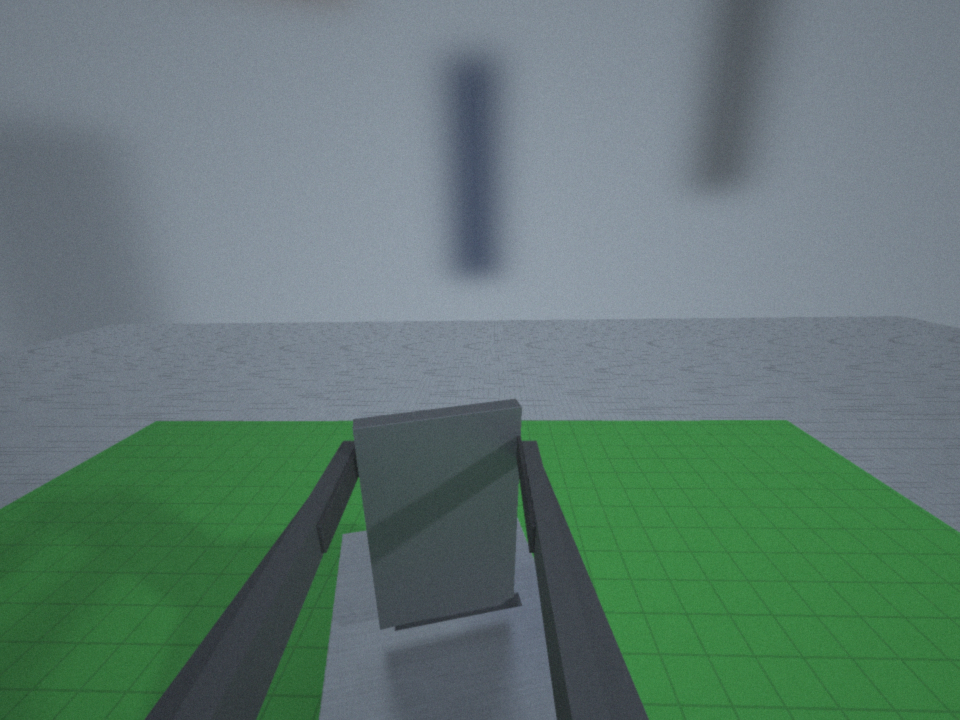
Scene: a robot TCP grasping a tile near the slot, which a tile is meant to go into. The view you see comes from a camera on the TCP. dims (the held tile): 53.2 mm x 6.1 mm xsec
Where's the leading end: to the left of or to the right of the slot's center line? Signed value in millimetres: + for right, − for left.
-4.5
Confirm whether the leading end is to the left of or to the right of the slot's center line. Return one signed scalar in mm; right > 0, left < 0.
-4.5
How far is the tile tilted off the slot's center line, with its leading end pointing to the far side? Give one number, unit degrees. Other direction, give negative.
0
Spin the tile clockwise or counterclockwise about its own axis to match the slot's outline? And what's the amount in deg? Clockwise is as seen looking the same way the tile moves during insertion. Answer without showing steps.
Clockwise, 3°
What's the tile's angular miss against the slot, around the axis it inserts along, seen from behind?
3 degrees counterclockwise
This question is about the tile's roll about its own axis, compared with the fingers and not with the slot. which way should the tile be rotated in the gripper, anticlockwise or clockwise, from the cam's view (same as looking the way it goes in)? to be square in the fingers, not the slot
clockwise
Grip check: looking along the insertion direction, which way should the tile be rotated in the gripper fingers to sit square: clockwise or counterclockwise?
Clockwise
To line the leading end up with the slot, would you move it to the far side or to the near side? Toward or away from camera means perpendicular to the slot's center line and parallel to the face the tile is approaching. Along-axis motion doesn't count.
Far side
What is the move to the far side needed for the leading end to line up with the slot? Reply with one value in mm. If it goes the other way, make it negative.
5.7
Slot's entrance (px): [459, 610]
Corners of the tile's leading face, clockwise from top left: [379, 615], [508, 584], [513, 597], [380, 630]
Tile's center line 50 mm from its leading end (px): [443, 507]
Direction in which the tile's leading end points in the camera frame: [0.00, 0.92, 0.38]
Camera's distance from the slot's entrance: 20.4 cm
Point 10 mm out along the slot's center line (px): [458, 593]
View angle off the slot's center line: 36°
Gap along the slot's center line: 10.8 mm
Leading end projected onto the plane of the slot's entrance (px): [448, 624]
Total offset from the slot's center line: 7.2 mm
